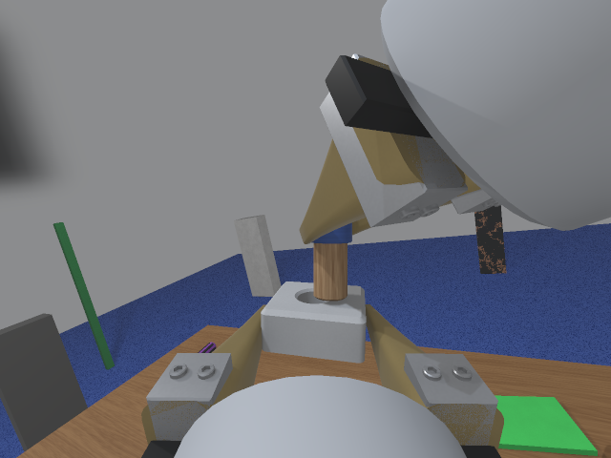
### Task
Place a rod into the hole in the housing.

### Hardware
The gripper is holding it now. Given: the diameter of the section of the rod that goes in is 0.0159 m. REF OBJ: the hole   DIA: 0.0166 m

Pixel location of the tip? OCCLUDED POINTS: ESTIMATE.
(330, 296)

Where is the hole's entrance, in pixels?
(314, 295)

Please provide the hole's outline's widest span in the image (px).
34 px

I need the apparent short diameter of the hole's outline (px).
13 px

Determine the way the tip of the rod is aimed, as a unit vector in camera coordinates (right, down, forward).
[0.00, 1.00, 0.04]

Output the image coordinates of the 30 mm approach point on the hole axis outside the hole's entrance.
(314, 235)

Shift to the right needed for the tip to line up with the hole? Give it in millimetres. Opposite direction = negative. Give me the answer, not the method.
-7.8

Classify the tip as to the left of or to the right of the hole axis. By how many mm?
right, 7.8 mm

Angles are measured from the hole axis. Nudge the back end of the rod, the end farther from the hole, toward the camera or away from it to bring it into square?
Toward the camera
